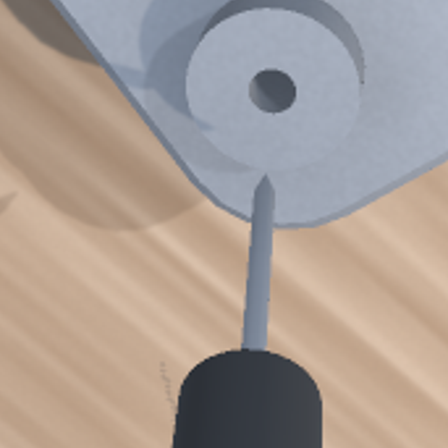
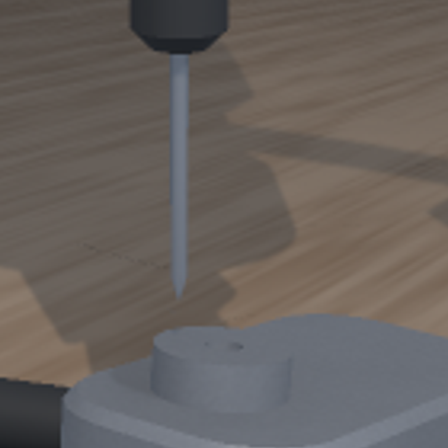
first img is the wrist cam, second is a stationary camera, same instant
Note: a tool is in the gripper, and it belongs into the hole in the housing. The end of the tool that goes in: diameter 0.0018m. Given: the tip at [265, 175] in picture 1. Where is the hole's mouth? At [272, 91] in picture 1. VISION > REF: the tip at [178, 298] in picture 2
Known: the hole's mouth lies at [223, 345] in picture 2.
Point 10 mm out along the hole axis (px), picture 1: [257, 139]
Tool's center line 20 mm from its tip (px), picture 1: [255, 320]
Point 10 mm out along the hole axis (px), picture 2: [231, 256]
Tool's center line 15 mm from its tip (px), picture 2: [179, 164]
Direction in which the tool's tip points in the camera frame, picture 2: [-0.01, 0.89, 0.46]
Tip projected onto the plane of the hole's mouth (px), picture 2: [175, 346]
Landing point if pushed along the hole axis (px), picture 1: [273, 149]
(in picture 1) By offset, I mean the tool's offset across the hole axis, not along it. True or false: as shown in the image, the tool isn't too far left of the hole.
True
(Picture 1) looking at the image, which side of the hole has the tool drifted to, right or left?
right
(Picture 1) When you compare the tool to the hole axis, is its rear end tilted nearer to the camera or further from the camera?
Further
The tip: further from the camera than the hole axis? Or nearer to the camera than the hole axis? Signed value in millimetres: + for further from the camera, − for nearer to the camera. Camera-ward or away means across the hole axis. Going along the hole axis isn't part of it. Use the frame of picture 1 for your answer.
+5.4
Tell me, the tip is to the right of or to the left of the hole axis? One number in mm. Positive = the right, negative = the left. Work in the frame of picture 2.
-5.3
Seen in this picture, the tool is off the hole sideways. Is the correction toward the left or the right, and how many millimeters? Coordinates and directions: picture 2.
Toward the right, 5.3 mm
